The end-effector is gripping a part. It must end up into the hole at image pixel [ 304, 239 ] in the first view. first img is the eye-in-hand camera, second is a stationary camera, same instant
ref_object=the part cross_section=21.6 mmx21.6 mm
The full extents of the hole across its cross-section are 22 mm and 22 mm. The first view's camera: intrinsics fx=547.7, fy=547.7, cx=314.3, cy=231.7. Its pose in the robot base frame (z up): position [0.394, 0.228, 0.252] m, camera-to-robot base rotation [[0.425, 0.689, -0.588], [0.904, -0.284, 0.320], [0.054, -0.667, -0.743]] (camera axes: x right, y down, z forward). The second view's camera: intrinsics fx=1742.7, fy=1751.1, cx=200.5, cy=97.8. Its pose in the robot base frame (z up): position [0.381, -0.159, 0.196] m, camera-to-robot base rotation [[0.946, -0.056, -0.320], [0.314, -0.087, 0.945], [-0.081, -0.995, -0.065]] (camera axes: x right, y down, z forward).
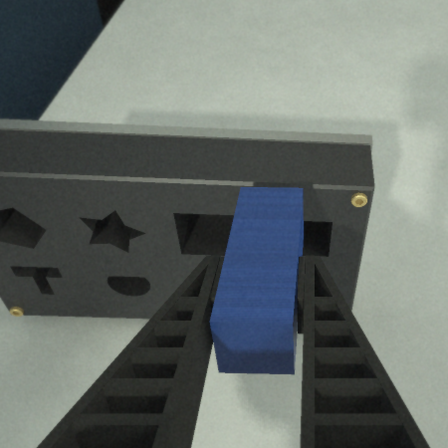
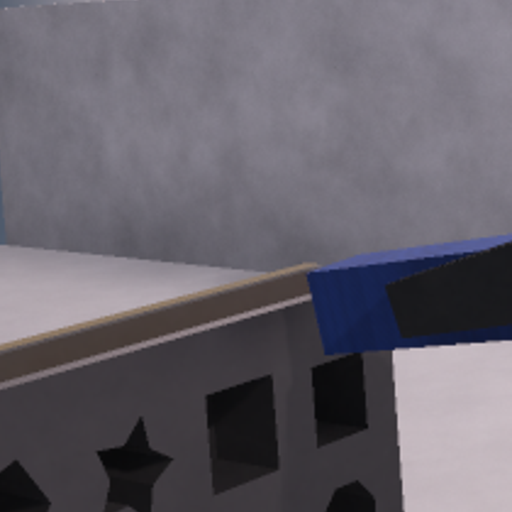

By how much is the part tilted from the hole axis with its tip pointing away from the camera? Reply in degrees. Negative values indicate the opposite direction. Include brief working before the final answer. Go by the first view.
If it were straight, the part would be seen about 46° from end-on
It's seen about 37° from end-on
Its rear end leans 46 - 37 = 9° closer to the camera, so its tip points farther from the camera
Answer: +9
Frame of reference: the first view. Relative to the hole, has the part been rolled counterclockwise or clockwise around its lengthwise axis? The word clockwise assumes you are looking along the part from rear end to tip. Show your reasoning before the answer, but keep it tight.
Across its tip, its midline runs from (243, 211) to (303, 212)
Matched to the hole, that would run from (243, 210) to (303, 214)
So it's rolled about 3° counterclockwise
Answer: counterclockwise
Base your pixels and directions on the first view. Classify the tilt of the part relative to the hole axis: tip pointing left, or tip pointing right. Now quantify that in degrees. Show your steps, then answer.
Tip at (273, 212)
50 mm back along its center line: (258, 316)
If it were straight, that would be at (264, 332)
The difference has a component of 6.0 px left
At about 3.42 px/mm, that's 6.0 / 3.42 = 1.8 mm
Its rear end leans asin(1.8 / 50) = 2° that way, so its tip points right
Answer: right, 2 degrees
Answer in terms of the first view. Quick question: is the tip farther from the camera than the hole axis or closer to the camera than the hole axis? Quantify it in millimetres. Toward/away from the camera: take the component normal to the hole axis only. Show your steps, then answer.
The first view: tip at (273, 212), hole at (304, 239)
The second view: tip at (342, 304), hole at (340, 398)
Let g be the gap along the axis, d the offset away from the first view's camera, and s the offset to the right in the first view
s ≈ -12.4 mm
In the first view it looks -9.4 mm out along the axis: 0.75 g + 0.66 d + 0.02 s = -9.4
In the second view it looks -24.2 mm across the axis (down is positive): 0.95 d - 0.3 s = -24.2
Solving: g = 13.7 mm, d = -29.4 mm
Answer: closer, 29.4 mm
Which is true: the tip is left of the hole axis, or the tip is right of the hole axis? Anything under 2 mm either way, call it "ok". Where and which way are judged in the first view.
left
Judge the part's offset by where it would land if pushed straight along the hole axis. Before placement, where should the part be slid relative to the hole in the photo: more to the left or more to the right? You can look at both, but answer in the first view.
It should be slid more to the right.
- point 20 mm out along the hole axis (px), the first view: (303, 277)
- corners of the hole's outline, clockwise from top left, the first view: (277, 220), (332, 222), (328, 256), (277, 254)
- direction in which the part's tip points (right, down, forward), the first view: [0.03, -0.63, 0.78]
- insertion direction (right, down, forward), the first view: [0.00, -0.74, 0.67]
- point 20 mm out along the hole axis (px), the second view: (398, 406)
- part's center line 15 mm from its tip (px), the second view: (385, 299)
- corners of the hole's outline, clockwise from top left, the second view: (311, 367), (362, 350), (367, 428), (317, 448)
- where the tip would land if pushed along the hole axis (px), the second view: (303, 300)
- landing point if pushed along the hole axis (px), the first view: (275, 186)
